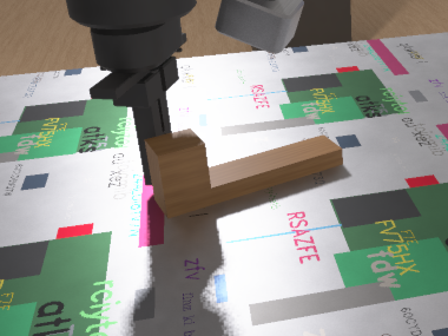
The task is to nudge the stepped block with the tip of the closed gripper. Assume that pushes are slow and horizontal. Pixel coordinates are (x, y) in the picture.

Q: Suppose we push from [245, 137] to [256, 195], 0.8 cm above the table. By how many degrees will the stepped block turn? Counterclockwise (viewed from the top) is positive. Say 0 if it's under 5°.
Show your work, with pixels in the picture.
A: In the picture, it goes mostly down.
The center of mass is at [225, 169]. Projected to the push's height, it's at [226, 178].
The push's line passes right of the center of mass.
Pushing down, right of the center of mass, turns it clockwise.
Answer: -60
